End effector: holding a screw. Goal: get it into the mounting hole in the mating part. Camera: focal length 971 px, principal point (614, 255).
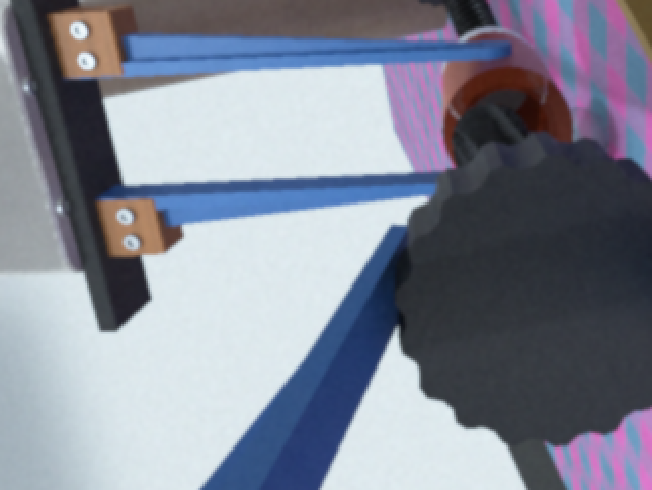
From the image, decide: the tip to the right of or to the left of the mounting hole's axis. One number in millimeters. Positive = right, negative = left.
-5.4
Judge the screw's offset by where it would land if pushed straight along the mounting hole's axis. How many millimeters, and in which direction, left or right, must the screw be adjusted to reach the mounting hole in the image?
5.4 mm, right
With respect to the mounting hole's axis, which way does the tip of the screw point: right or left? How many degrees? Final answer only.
Left, 3 degrees
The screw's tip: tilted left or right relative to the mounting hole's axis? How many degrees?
Left, 3 degrees
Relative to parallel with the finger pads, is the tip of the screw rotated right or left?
Left
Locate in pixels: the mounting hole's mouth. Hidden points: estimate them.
(508, 131)
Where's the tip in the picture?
(489, 139)
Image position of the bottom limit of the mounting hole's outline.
(510, 171)
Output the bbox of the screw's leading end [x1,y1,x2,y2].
[454, 104, 524, 173]
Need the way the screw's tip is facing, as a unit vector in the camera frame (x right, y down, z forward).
[-0.21, -0.34, 0.92]
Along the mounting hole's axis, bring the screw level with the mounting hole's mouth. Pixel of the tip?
(488, 133)
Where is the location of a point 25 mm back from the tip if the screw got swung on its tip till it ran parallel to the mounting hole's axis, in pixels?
(494, 164)
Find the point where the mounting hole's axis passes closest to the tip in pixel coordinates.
(510, 137)
